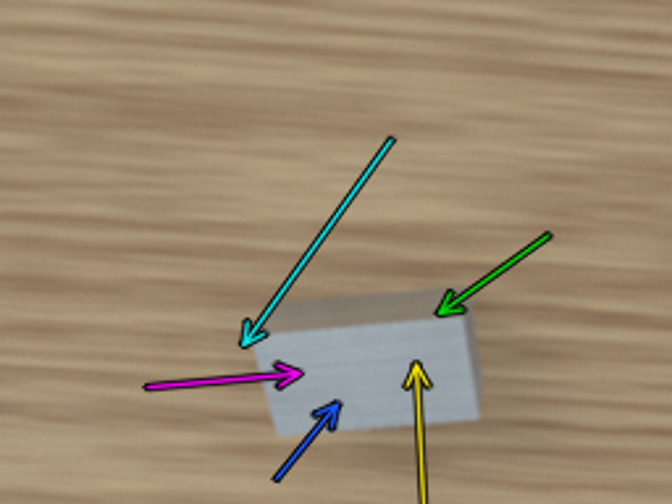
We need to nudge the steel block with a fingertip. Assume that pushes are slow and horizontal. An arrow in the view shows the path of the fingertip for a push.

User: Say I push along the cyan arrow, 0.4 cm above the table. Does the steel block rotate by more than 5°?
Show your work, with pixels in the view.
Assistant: The push goes from (391, 139) to (243, 344).
In the view, it goes mostly down.
The center of mass is at (372, 360). Projected to the push's height, it's at (374, 355).
The push's line passes left of the center of mass.
Pushing down, left of the center of mass, turns it counterclockwise.
Answer: Yes
